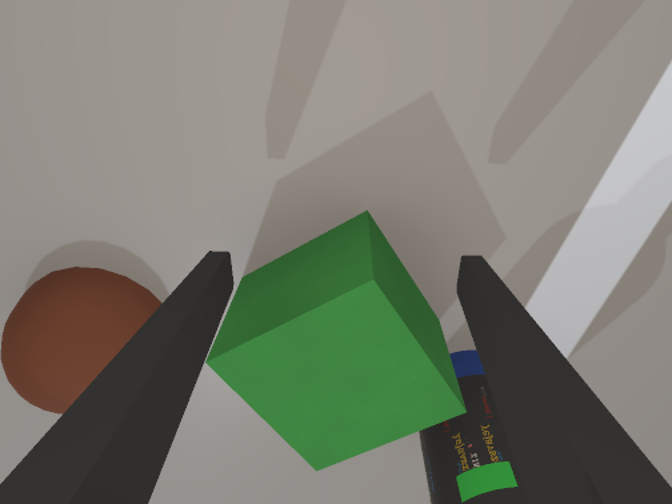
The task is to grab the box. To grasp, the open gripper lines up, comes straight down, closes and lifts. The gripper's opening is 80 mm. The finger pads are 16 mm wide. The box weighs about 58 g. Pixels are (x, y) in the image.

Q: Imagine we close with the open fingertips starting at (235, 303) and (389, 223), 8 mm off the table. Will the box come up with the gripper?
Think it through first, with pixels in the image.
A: Way in: clear.
The fingers overlap it by 40 mm from their tips.
Width at the pads: 66 mm
Once gripped, the pads press on it head-on.
Weight: about 58 g
Center of mass: (342, 337), 32 mm horizontally from the middle of where it's gripped
The pads can hold that.
Answer: Yes
